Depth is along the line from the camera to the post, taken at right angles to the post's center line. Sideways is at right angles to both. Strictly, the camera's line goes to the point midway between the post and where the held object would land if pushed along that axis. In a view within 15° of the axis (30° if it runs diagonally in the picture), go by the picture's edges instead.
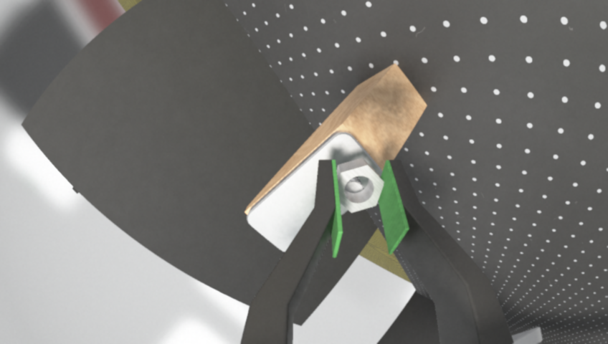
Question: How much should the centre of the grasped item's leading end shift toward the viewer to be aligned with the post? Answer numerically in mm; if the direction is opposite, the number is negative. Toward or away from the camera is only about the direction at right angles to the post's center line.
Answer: -6.6
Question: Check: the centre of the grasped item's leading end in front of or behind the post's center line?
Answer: In front
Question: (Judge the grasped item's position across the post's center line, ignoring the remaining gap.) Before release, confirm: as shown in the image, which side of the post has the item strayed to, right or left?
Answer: Right
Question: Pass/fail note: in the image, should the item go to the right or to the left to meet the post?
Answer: To the left
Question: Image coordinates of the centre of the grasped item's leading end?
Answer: (355, 180)
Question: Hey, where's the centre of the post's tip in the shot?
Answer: (352, 192)
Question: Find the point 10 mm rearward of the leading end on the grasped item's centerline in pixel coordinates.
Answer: (359, 189)
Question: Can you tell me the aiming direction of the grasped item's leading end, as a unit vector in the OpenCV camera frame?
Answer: [0.00, -0.32, 0.95]
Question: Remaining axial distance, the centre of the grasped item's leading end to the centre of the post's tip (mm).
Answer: 2.9 mm
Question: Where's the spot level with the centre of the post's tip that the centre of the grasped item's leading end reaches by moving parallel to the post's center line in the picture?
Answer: (353, 178)
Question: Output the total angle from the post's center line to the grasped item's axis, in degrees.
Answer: 0.1
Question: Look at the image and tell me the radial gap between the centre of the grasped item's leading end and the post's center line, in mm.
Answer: 7.4
